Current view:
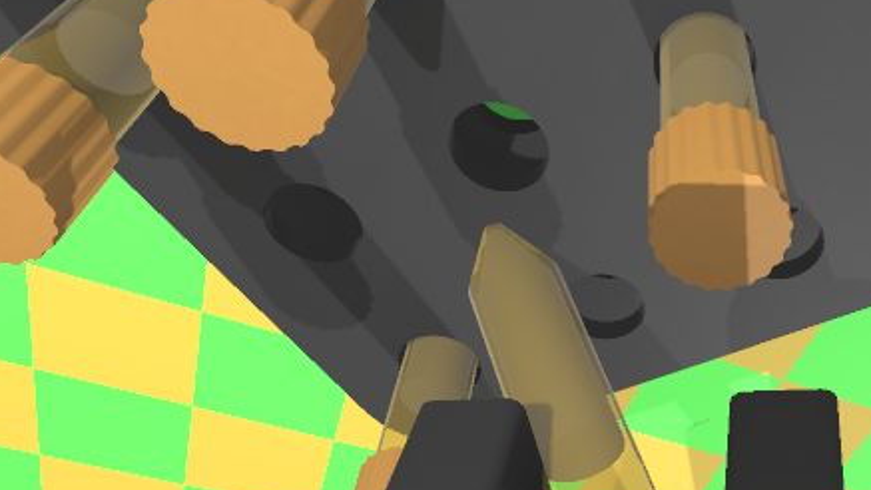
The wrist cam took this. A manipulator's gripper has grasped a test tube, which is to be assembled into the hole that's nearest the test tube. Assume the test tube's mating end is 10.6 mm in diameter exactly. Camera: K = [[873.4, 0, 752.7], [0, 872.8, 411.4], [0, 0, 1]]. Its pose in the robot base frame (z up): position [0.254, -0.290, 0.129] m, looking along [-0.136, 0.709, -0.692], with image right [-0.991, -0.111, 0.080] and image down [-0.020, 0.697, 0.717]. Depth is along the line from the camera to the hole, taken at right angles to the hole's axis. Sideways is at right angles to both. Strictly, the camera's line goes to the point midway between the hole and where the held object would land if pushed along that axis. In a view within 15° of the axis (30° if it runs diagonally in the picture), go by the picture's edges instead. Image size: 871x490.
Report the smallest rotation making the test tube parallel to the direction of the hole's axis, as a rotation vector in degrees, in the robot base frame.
[7, 20, 0]
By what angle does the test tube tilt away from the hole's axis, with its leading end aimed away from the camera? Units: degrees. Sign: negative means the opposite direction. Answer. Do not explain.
-1
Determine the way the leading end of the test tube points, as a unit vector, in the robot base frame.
[0.35, -0.12, -0.93]
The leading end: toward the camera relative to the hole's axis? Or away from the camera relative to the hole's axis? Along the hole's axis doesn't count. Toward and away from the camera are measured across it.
Away
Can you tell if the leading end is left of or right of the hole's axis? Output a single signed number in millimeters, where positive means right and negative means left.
2
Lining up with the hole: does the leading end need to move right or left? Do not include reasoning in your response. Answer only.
Left
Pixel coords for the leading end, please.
[494, 231]
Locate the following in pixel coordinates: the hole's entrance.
[499, 148]
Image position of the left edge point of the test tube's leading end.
[483, 231]
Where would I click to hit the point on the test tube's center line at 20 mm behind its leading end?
[541, 351]
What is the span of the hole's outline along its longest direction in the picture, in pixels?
104
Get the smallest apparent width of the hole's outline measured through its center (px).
85
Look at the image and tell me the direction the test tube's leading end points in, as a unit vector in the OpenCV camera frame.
[-0.41, -0.76, 0.51]
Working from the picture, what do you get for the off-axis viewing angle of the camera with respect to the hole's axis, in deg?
31
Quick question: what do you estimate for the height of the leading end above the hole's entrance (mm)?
11
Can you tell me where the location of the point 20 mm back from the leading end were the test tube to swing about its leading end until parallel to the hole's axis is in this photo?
[470, 341]
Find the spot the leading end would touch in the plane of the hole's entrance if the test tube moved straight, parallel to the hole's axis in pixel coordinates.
[505, 182]
